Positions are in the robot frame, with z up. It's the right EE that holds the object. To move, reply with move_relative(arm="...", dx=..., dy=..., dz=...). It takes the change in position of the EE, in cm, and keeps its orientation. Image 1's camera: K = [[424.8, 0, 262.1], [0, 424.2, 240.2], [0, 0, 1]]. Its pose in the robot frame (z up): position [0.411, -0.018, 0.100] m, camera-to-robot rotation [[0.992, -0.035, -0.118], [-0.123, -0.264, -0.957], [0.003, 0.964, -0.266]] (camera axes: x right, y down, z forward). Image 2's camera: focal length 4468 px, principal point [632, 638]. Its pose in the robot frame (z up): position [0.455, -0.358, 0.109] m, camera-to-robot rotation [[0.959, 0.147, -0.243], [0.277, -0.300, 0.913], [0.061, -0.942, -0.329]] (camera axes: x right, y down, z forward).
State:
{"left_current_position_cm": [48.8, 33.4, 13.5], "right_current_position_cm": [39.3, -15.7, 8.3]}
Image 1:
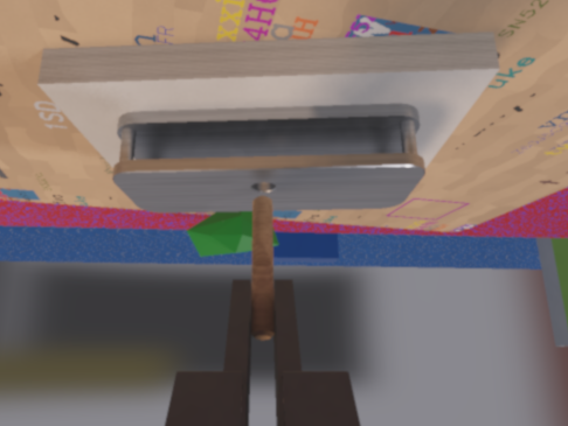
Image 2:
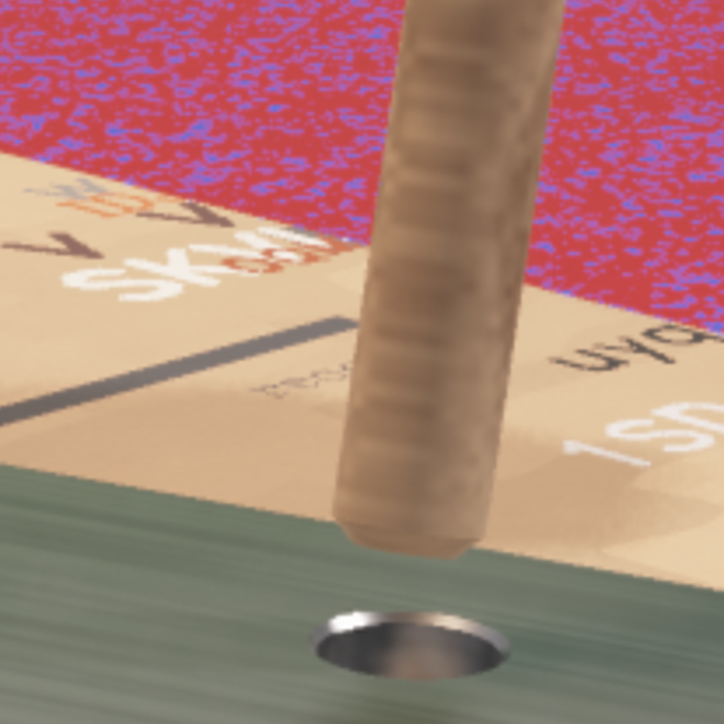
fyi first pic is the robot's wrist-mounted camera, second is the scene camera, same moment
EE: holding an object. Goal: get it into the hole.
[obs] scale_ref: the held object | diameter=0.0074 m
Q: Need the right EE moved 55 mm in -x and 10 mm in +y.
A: move_relative(arm="right", dx=-5.5, dy=1.0, dz=0.0)
